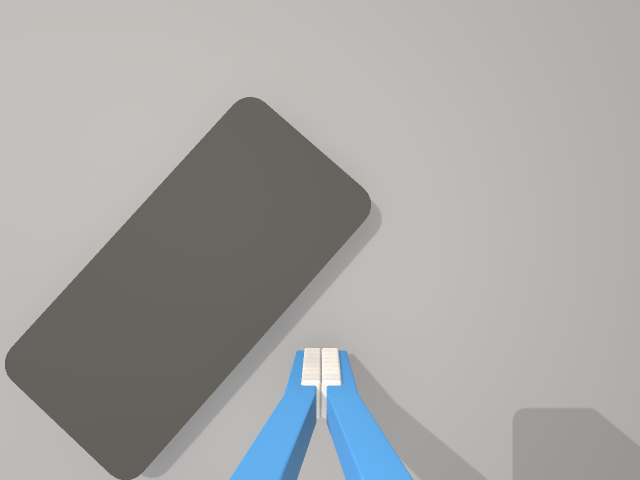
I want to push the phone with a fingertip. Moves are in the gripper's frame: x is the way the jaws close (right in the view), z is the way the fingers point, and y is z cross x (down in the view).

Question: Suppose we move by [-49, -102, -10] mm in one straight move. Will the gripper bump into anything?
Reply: No.
